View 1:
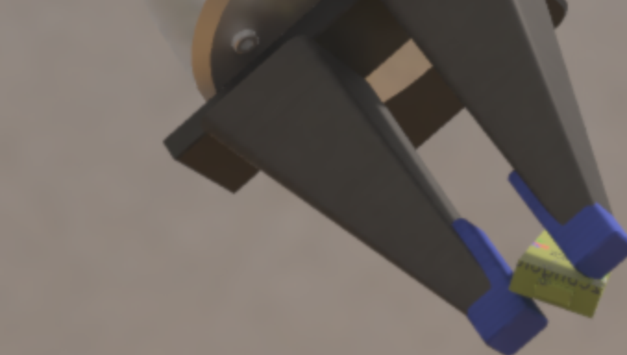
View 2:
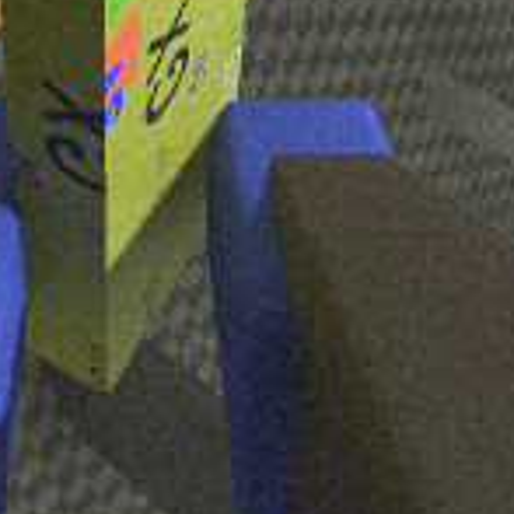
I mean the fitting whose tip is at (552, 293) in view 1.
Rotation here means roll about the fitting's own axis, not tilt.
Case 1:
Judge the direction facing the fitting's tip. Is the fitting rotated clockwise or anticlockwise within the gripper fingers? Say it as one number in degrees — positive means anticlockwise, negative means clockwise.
30
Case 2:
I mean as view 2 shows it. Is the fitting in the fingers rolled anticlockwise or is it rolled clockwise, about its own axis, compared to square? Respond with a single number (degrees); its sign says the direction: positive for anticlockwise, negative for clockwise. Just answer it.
-30
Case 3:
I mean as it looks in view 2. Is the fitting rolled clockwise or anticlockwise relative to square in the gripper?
clockwise
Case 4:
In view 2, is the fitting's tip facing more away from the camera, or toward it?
away
